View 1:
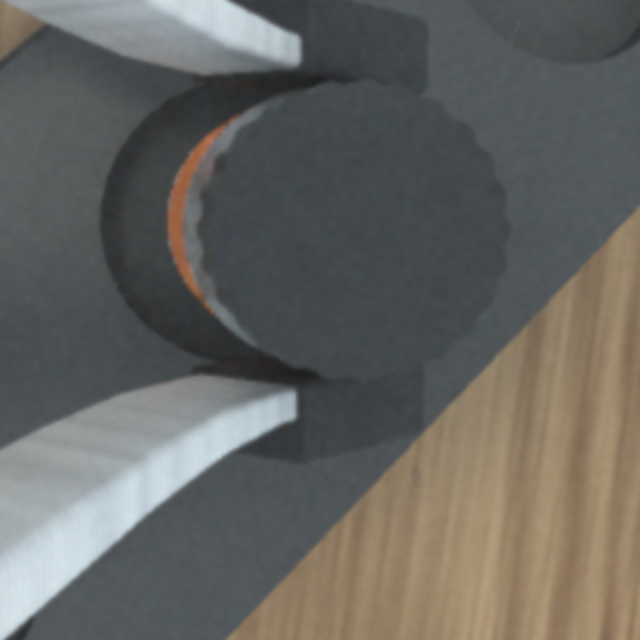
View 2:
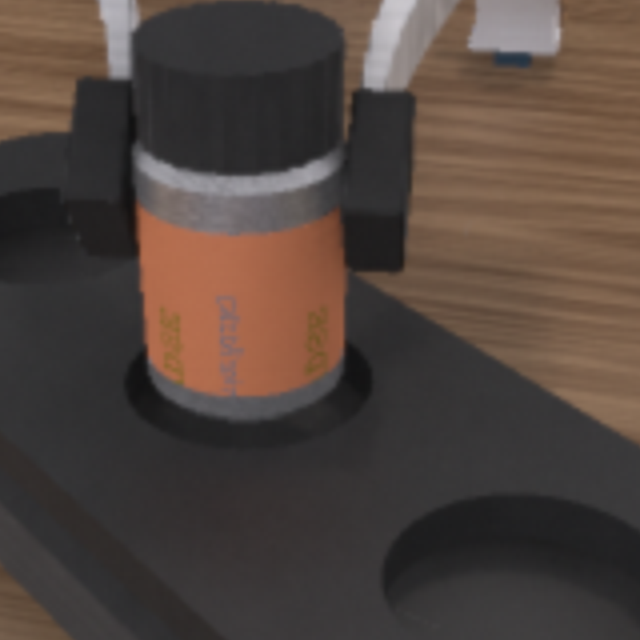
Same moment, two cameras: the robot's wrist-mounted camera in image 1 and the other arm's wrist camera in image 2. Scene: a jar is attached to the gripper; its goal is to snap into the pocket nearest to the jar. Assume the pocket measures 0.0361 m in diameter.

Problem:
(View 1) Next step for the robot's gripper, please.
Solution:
It's lined up and straight, so slide it straight in.

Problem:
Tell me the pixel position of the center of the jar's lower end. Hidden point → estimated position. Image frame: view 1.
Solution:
[283, 221]

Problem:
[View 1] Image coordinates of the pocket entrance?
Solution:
[256, 222]

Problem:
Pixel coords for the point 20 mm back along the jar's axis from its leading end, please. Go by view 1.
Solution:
[311, 224]

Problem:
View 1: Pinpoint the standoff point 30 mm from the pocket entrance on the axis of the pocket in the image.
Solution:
[295, 227]

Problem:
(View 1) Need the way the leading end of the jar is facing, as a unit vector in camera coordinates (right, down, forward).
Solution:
[-0.40, -0.03, 0.91]

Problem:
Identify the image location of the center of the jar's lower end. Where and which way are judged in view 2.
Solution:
[246, 376]

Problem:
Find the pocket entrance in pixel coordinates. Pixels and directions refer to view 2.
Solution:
[248, 378]

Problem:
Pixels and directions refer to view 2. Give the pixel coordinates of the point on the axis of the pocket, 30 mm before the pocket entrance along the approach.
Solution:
[243, 180]

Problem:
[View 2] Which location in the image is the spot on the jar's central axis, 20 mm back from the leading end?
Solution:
[243, 246]

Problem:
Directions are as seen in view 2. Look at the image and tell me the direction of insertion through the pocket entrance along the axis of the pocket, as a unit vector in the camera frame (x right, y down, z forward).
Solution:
[0.01, 0.74, 0.67]

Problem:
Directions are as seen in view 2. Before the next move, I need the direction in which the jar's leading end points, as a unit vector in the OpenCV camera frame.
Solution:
[0.01, 0.74, 0.67]

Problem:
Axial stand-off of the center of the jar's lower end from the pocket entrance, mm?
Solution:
2.1 mm

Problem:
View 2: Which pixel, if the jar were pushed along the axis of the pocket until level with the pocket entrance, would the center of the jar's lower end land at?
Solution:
[246, 389]

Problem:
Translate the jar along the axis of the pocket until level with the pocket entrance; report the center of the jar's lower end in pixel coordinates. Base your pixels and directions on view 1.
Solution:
[280, 221]
